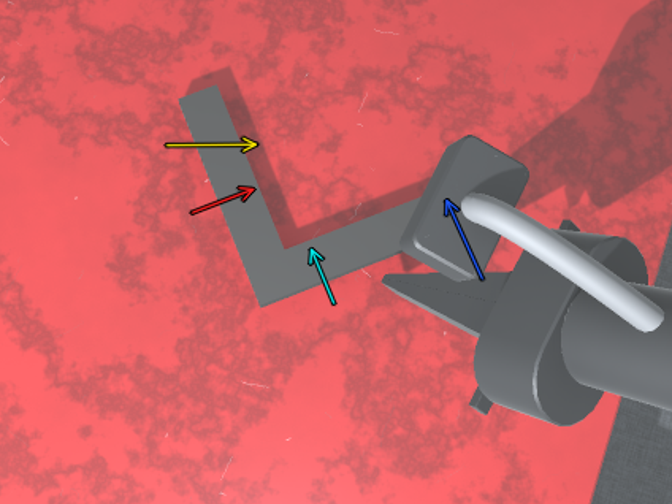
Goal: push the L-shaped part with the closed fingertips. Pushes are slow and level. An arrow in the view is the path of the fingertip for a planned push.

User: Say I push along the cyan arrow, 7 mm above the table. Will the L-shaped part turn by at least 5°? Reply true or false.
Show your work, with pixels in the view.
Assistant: The push goes from [334, 303] to [311, 249].
In the view, it goes mostly up.
The center of mass is at [295, 214].
The push's line passes through the center of mass.
Pushing up, through the center of mass, slides it with almost no turn.
Answer: false
